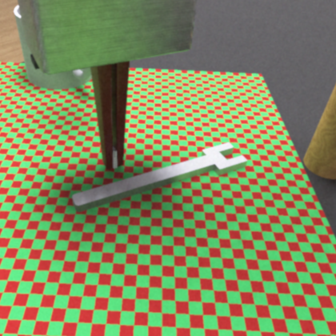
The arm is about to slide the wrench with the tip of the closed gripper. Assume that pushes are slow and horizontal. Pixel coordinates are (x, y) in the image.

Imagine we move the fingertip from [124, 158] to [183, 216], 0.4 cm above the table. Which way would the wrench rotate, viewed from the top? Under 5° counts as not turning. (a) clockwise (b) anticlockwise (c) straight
b
